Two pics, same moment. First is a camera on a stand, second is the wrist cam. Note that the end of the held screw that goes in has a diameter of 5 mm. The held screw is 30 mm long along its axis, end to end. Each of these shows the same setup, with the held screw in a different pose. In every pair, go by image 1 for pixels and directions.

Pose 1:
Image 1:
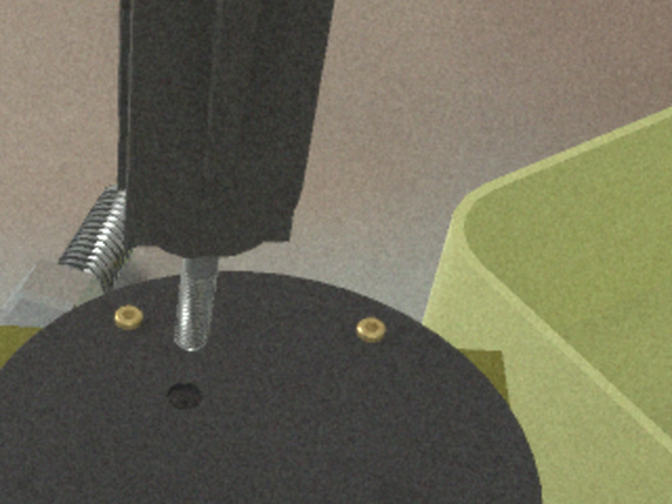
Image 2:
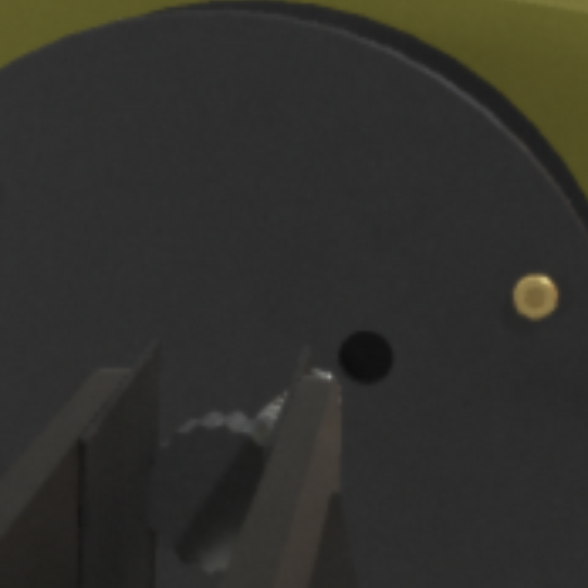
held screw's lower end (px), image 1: [191, 338]
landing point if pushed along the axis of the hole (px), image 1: [184, 408]

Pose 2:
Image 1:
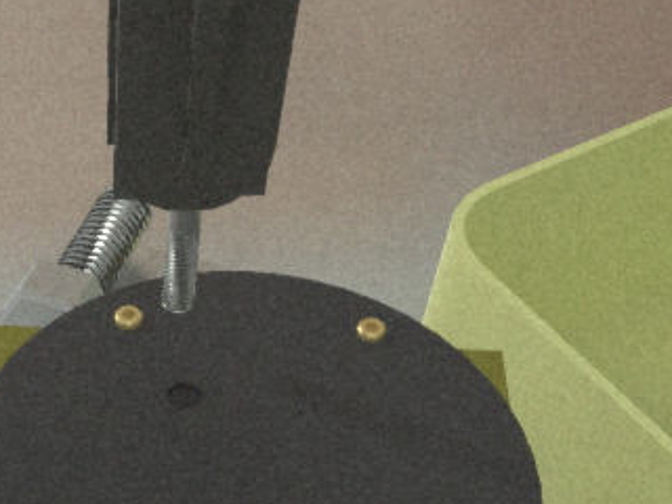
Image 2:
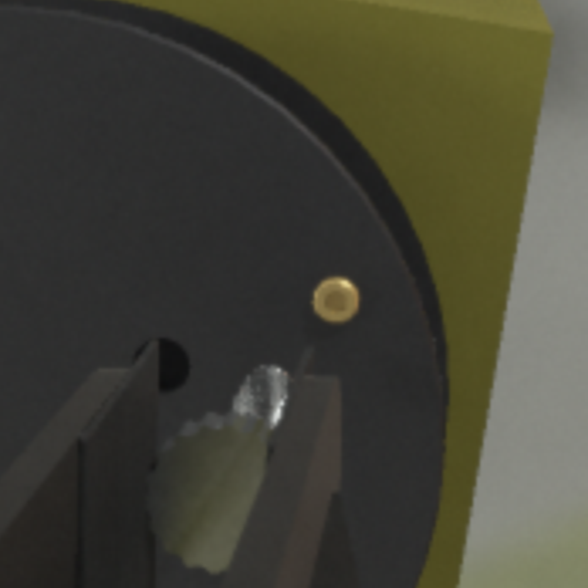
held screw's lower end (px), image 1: [177, 303]
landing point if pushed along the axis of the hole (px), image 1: [174, 342]
